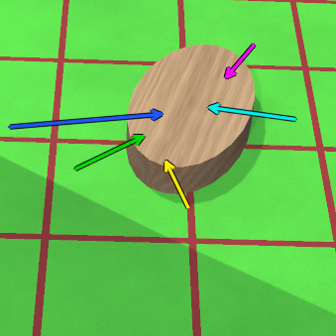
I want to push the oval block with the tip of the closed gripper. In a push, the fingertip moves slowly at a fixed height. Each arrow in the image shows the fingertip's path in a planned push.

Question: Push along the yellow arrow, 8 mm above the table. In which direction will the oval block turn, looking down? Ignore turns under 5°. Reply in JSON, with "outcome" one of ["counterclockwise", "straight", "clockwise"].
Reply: {"outcome": "clockwise"}
